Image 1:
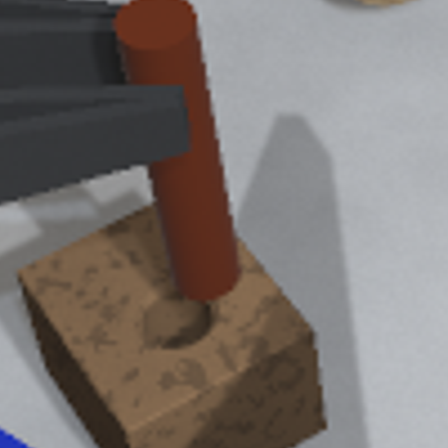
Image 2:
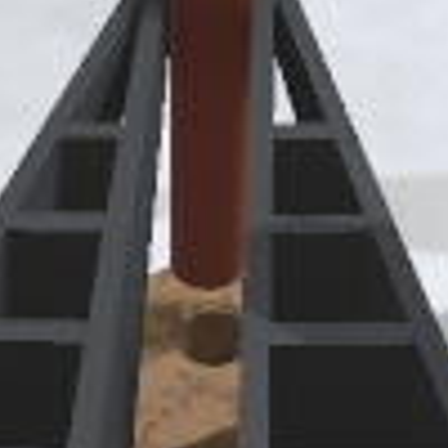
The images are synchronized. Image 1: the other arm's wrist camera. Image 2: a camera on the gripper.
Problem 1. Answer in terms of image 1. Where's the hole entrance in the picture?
[176, 315]
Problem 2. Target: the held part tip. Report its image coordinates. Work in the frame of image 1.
[206, 273]
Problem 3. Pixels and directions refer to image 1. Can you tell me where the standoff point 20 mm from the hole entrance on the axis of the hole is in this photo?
[154, 214]
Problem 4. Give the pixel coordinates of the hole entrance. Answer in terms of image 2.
[213, 333]
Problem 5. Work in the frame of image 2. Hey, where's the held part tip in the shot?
[207, 264]
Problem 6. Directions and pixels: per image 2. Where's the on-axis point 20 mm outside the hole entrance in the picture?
[207, 211]
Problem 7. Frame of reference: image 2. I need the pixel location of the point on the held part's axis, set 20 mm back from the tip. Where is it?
[209, 135]
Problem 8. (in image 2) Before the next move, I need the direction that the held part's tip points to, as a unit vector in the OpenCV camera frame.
[-0.05, 0.82, 0.57]
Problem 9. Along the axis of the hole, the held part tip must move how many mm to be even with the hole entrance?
7.2 mm
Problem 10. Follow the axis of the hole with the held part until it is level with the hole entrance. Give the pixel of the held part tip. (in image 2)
[209, 305]
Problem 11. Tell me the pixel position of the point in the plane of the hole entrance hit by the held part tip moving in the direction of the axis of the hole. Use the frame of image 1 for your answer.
[213, 307]
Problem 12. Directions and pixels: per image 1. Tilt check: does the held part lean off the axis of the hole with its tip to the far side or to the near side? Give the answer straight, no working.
far side
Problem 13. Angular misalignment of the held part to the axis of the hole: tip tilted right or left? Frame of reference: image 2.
left
